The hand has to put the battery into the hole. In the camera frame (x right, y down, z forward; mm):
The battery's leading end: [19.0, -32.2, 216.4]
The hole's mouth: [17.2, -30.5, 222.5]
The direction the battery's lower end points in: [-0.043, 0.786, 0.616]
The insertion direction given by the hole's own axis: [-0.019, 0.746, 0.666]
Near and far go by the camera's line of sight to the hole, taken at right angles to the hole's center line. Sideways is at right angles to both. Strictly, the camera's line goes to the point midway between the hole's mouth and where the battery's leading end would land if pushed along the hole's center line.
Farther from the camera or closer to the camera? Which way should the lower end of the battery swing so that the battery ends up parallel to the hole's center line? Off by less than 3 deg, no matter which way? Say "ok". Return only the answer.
farther

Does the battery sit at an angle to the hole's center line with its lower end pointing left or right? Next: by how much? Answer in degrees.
1 deg left

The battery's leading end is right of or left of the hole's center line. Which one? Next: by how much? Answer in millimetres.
2.2 mm right

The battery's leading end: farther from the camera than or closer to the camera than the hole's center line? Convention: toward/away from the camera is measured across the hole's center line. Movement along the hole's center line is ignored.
closer
